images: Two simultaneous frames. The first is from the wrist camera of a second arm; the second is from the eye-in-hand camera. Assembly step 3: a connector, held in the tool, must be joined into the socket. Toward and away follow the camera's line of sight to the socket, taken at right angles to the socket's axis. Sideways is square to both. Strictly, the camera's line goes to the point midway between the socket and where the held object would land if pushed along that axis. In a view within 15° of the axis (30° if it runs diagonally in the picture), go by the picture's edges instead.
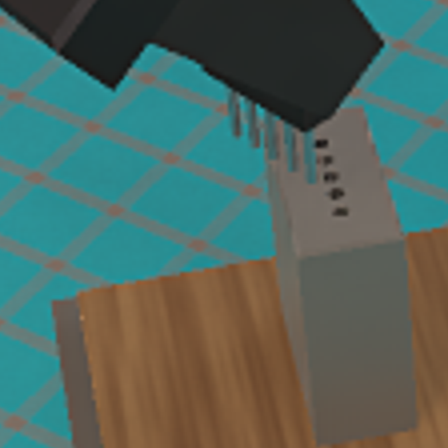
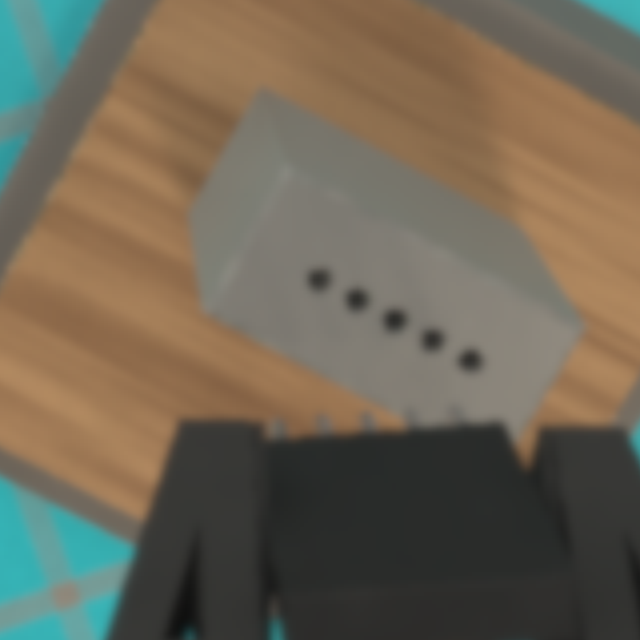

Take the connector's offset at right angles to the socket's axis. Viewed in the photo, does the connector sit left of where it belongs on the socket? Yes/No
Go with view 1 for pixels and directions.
Yes
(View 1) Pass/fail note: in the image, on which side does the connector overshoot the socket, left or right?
Left
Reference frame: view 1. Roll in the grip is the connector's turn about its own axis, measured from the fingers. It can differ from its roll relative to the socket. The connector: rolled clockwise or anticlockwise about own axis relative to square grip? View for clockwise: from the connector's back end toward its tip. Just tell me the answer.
Anticlockwise
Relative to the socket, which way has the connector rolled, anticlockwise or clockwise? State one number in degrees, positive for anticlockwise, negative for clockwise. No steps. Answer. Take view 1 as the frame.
+33
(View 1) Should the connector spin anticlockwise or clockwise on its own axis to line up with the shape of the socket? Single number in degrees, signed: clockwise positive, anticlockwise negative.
+33
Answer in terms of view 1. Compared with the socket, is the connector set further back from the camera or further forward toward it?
Further forward
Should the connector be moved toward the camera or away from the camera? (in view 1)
away from the camera
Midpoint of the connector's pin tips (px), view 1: [274, 157]
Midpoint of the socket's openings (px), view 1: [330, 176]
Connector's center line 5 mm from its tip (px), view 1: [269, 114]
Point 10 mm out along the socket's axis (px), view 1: [322, 90]
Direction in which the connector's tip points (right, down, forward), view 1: [0.06, 0.72, 0.69]
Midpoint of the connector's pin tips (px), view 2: [366, 419]
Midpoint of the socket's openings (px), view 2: [395, 321]
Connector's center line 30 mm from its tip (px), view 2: [429, 617]
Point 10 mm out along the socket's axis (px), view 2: [415, 371]
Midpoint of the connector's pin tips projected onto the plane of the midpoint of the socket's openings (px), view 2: [359, 399]
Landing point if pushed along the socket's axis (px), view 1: [277, 189]
